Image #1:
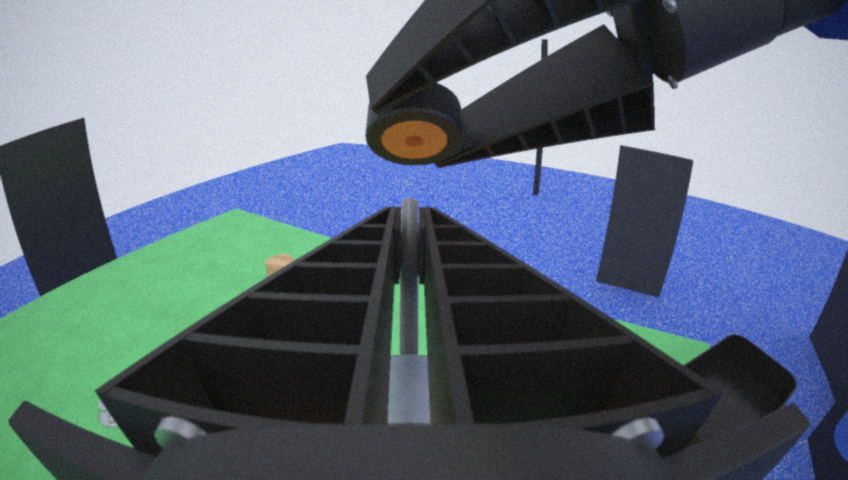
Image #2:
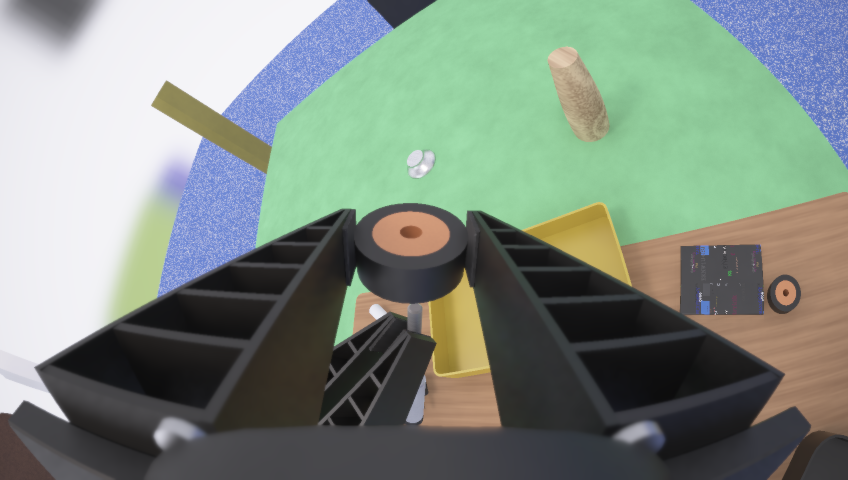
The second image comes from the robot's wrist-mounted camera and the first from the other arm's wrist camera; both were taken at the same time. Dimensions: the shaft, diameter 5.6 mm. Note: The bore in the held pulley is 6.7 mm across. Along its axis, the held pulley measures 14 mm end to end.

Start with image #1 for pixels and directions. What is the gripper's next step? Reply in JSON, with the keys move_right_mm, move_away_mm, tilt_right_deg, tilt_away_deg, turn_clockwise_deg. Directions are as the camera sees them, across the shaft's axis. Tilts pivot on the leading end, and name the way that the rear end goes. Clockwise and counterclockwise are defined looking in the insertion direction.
{"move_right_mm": -1.2, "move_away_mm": 3.0, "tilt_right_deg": 0, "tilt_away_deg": 0, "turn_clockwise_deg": 0}
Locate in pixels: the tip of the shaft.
[410, 200]
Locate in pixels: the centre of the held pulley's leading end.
[414, 141]
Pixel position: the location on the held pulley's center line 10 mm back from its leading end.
[414, 118]
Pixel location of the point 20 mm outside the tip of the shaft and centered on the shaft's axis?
[410, 149]
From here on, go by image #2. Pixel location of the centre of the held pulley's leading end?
[410, 267]
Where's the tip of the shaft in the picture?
[415, 307]
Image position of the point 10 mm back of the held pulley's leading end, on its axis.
[410, 241]
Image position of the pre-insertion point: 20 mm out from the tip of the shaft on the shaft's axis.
[416, 265]
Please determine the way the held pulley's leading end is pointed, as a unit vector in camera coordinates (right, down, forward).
[-0.03, 0.81, 0.59]
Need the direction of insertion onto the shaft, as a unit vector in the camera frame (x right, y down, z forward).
[-0.03, 0.80, 0.59]
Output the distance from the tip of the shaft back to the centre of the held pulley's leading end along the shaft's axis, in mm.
21.4 mm
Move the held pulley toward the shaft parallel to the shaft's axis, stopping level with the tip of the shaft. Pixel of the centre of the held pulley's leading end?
[409, 312]
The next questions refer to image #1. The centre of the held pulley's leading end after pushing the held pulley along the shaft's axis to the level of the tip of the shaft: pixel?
[413, 196]
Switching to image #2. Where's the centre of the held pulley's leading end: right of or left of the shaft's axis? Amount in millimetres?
Left, 1.8 mm
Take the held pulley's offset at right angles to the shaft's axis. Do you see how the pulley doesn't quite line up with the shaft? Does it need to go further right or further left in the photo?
It needs to go further right.
